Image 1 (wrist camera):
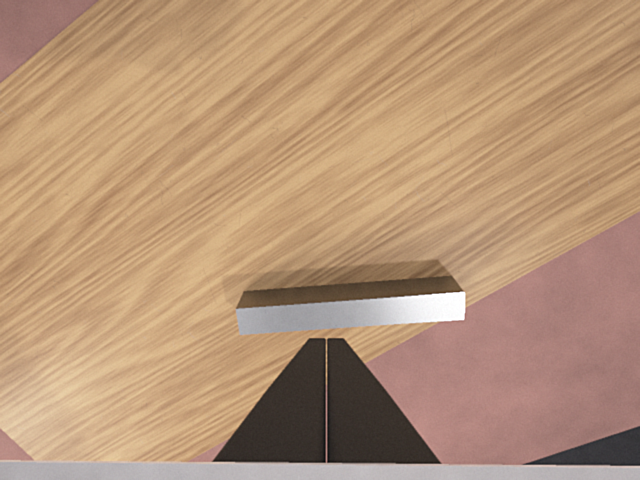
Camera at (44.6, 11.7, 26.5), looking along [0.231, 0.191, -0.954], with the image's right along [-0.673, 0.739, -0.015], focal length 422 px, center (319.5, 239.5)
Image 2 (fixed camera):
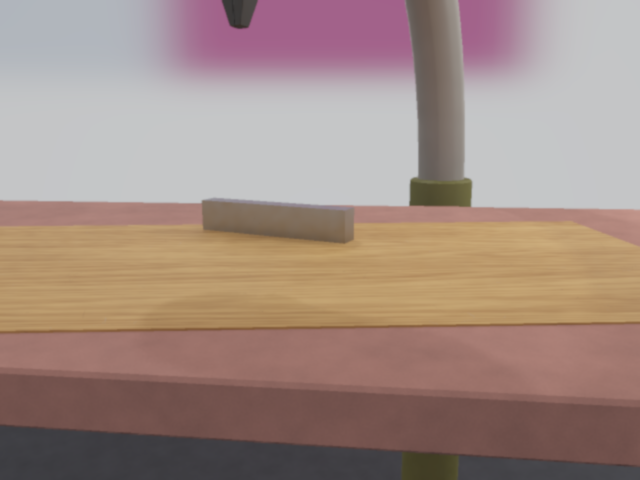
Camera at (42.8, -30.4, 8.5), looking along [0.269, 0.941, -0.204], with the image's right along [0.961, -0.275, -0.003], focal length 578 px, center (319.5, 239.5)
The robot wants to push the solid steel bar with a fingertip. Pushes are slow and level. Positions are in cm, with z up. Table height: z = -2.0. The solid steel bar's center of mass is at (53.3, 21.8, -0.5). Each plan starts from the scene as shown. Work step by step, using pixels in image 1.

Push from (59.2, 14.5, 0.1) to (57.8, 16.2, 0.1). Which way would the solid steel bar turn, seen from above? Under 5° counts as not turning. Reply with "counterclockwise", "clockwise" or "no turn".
Center of mass: (348, 304)
Path: (213, 299) to (245, 301)
The line of the push goes through the center of mass.
That leaves almost no lever to turn it.
Answer: no turn

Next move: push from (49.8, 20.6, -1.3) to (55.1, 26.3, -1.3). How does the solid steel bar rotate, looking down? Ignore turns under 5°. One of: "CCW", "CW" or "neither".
Center of mass: (348, 304)
Path: (369, 255) to (375, 352)
Looking along the push, its line passes 1.7 cm left of the center of mass.
Pushing on the left turns it clockwise.
Answer: CW

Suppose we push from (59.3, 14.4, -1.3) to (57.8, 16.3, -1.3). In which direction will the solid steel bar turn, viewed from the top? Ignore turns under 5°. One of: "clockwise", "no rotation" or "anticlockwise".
Center of mass: (348, 304)
Path: (217, 291) to (249, 293)
The line of the push goes through the center of mass.
That leaves almost no lever to turn it.
Answer: no rotation

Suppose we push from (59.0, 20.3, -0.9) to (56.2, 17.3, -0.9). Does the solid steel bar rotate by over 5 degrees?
Center of mass: (348, 304)
Path: (280, 341) to (274, 289)
Looking along the push, its line passes 5.2 cm left of the center of mass.
Pushing on the left turns it clockwise.
Answer: Yes.

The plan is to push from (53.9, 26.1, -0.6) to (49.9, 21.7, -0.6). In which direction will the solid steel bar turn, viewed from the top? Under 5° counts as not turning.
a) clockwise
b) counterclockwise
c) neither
Center of mass: (348, 304)
Path: (385, 345) to (381, 269)
Looking along the push, its line passes 2.4 cm right of the center of mass.
Pushing on the right turns it counterclockwise.
Answer: b
